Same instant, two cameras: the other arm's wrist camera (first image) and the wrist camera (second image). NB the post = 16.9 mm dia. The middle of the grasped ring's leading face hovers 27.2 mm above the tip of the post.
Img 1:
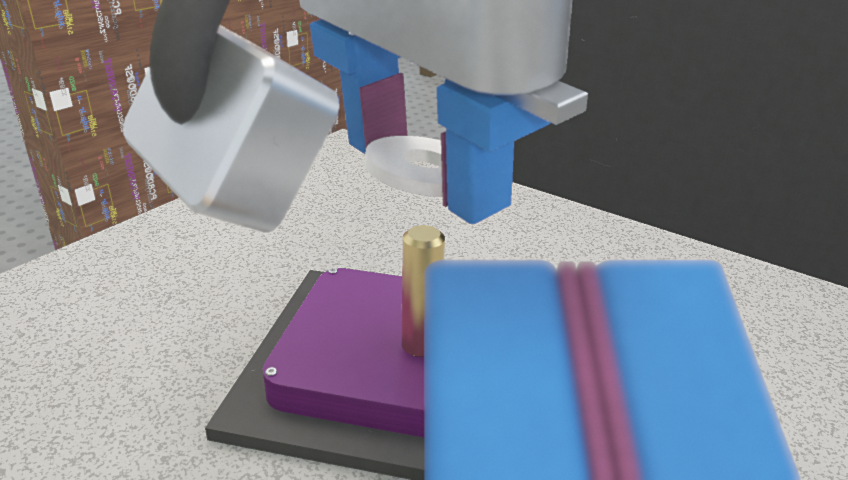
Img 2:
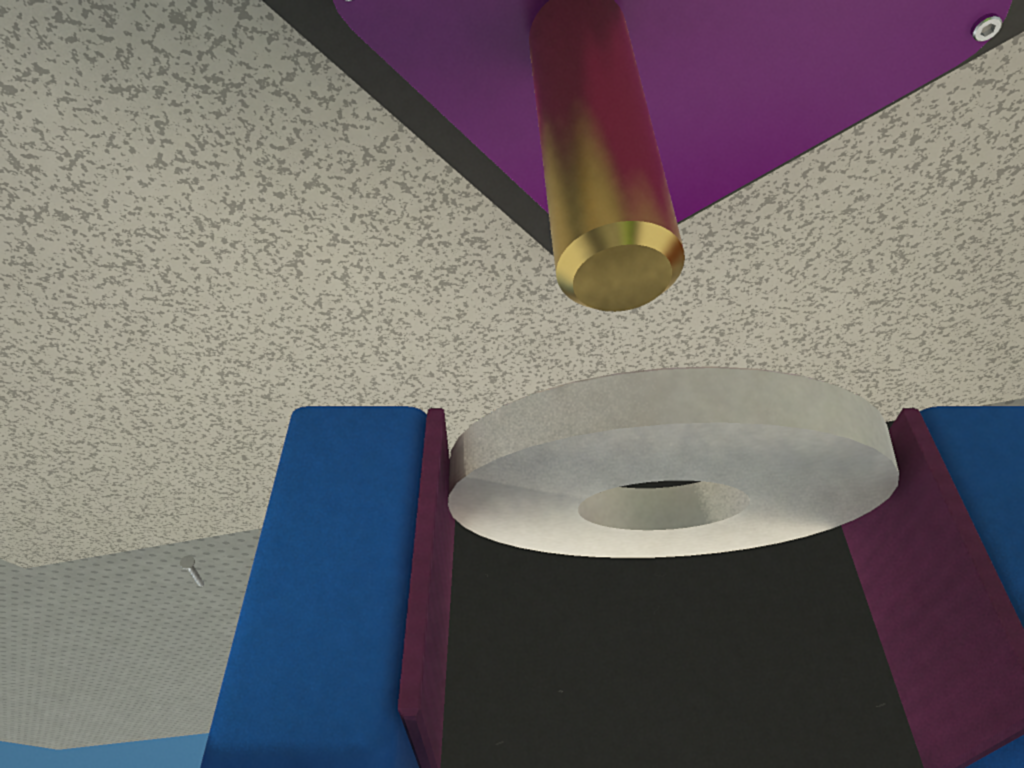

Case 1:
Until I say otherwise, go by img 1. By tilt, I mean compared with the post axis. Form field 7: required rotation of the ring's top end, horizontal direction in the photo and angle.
Left, 8°
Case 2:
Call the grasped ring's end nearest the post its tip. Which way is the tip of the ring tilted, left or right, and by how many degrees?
Left, 8 degrees
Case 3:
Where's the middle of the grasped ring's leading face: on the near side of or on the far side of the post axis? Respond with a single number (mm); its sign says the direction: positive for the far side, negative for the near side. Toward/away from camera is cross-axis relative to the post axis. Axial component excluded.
-0.6
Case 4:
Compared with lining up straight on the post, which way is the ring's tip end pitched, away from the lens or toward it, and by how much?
Toward the lens, 2°
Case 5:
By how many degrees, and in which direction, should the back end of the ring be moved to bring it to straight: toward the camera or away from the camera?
2°, toward the camera
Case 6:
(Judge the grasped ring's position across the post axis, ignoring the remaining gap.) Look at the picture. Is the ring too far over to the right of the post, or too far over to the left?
left
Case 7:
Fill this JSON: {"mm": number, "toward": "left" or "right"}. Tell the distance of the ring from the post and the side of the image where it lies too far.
{"mm": 0.7, "toward": "left"}
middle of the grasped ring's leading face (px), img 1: (424, 170)
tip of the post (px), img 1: (424, 233)
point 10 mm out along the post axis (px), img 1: (424, 210)
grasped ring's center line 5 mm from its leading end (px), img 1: (426, 158)
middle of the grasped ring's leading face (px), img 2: (657, 462)
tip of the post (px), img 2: (622, 280)
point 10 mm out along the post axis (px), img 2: (633, 341)
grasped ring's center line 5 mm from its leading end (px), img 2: (662, 507)
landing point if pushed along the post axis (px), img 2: (623, 275)
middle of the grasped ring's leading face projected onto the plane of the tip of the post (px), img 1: (422, 233)
